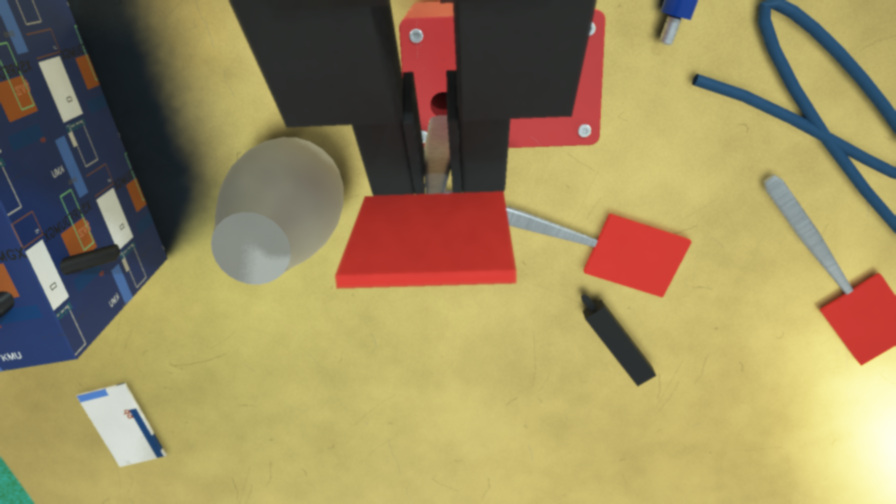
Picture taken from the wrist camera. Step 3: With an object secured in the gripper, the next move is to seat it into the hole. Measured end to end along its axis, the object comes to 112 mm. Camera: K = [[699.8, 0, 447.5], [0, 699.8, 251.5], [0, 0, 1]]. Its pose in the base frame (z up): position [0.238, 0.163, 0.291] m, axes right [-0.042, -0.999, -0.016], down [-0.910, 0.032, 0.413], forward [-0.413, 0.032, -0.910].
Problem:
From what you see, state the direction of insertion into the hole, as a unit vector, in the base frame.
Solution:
[0.00, 0.00, -1.00]
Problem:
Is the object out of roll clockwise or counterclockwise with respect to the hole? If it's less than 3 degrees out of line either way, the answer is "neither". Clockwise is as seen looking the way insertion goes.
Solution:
neither
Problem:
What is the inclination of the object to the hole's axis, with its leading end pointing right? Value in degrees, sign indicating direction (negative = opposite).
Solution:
0
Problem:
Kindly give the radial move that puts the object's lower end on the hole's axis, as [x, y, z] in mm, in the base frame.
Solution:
[0.0, -2.0, 0.0]
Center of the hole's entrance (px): [450, 104]
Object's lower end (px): [443, 119]
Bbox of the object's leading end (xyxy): [434, 115, 451, 122]
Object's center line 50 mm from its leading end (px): [437, 167]
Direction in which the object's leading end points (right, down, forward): [0.02, -0.41, 0.91]
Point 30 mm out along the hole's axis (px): [448, 127]
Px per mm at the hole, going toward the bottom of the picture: 3.0
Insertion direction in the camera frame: [0.02, -0.41, 0.91]
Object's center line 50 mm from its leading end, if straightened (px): [438, 167]
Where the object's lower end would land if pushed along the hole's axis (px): [444, 105]
